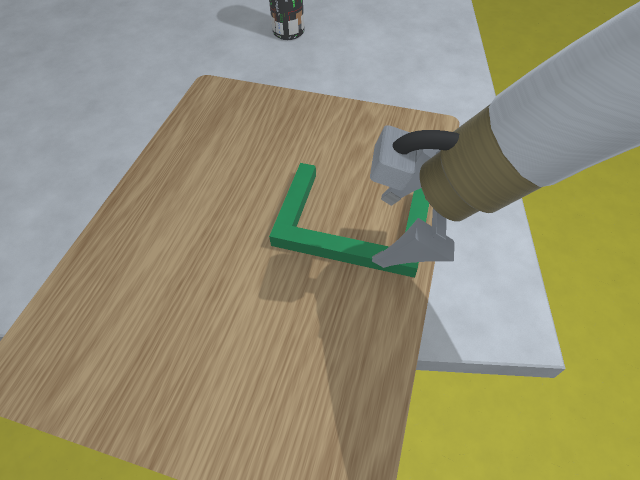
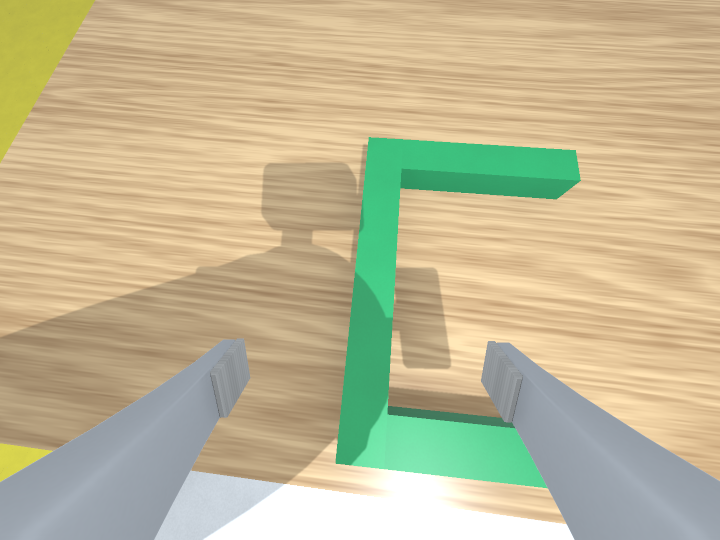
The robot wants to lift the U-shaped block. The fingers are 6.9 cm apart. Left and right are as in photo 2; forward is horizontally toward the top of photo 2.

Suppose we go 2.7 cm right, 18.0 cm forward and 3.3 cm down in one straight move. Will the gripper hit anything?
No
